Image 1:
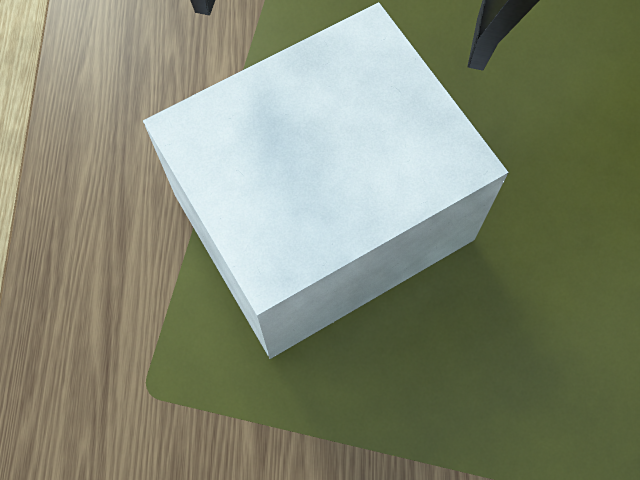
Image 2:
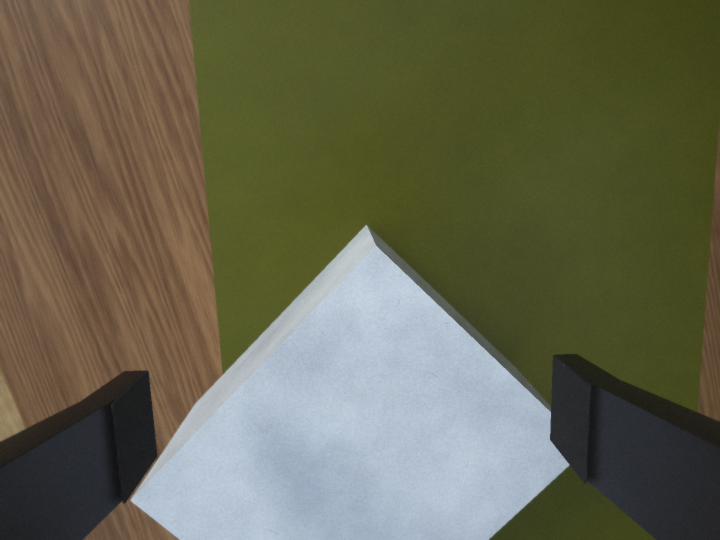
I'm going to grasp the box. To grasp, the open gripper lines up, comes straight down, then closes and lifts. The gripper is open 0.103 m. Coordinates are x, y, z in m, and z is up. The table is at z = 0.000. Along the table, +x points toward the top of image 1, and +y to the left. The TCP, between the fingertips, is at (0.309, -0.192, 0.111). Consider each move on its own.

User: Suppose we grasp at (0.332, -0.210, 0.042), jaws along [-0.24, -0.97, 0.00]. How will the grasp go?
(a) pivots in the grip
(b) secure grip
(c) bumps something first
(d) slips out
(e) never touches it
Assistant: d

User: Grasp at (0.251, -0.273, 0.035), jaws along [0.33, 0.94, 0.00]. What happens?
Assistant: A finger hits the box on the way in.
